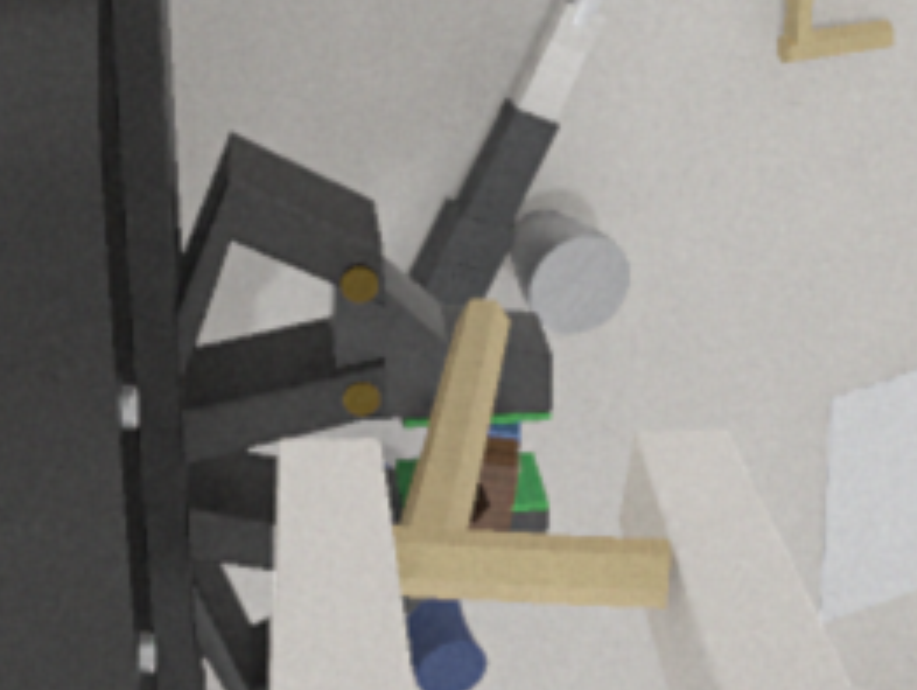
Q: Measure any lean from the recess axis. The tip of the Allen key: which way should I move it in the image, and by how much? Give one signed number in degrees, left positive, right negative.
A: 2°
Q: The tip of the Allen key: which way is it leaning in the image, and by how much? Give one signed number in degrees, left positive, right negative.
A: -2°
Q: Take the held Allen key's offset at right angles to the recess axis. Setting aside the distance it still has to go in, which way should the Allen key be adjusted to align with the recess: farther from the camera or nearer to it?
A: Farther
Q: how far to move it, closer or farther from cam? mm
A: farther, 24 mm
